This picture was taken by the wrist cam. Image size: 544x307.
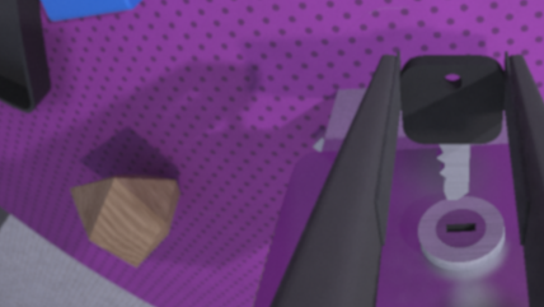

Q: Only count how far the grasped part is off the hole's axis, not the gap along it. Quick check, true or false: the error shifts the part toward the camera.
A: True
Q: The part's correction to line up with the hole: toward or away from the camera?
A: Away
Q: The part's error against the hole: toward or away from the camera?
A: Toward
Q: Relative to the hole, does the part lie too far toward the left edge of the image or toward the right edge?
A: It lies too far toward the left edge.
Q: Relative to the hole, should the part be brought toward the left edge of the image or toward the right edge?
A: It should be brought toward the right edge.
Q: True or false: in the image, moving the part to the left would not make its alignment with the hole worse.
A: False
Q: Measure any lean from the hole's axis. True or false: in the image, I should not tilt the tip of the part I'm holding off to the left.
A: True
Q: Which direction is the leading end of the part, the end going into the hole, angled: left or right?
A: left
